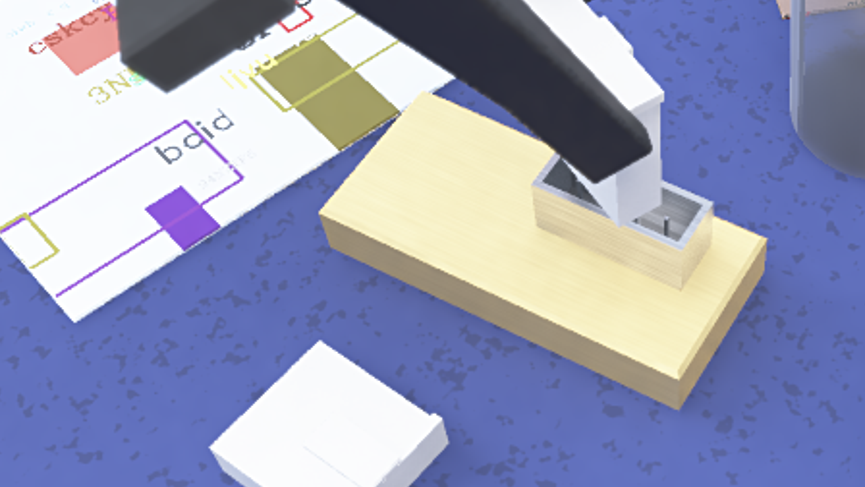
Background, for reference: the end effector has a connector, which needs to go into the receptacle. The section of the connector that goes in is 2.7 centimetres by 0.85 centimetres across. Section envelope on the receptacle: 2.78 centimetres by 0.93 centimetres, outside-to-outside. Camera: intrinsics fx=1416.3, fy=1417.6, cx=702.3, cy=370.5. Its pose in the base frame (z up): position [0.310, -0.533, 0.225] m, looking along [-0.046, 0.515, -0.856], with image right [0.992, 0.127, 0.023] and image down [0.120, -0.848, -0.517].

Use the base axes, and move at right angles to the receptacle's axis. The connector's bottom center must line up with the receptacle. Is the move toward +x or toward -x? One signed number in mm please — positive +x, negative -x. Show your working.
Move to the right ≈ 4.2 mm, along [0.98, 0.20, 0.00]
Move away from the viewer ≈ 2.9 mm, along [-0.20, 0.98, 0.00]
x: 4.2 × 0.98 + 2.9 × -0.2 = 3.5 mm
Final answer: 3.5
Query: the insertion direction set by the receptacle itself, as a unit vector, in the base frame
[0.00, 0.00, -1.00]
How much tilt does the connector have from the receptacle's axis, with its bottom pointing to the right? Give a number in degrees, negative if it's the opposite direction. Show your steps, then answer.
Bottom at [596, 164]
20 mm back along its center line: [590, 84]
If it were straight, that would be at [590, 82]
The difference has a component of 1.0 px to the left
At about 6.35 px/mm, that's 1.0 / 6.35 = 0.2 mm
Its top leans asin(0.2 / 20) = 1° that way, so its bottom points to the right
Final answer: 1
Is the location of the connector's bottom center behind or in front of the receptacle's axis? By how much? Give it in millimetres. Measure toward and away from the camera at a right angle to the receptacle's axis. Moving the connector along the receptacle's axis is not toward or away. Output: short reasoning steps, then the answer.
Bottom at [596, 164], receptacle at [622, 193]
Gap along the axis ≈ 11.9 mm
Pushed straight in, it lands at [599, 207]
Its miss has a component of 12.8 px toward the viewer
Scale that way ≈ 4.47 px/mm
Offset = 12.8 / 4.47 = 2.9 mm
Final answer: 2.9 mm in front
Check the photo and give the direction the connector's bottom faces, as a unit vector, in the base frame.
[0.01, 0.01, -1.00]
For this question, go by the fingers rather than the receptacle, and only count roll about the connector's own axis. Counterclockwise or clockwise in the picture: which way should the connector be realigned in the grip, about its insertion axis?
clockwise
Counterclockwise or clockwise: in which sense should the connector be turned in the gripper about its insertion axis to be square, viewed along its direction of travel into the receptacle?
Clockwise
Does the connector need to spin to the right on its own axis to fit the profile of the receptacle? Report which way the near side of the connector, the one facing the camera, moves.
yes
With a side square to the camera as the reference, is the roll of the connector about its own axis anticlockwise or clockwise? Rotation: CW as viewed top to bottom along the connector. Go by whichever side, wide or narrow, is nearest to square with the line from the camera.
anticlockwise
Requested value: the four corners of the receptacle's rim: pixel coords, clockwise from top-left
[567, 146], [702, 205], [678, 242], [541, 181]
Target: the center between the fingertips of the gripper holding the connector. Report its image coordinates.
[593, 74]
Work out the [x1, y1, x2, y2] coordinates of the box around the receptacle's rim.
[541, 146, 702, 242]
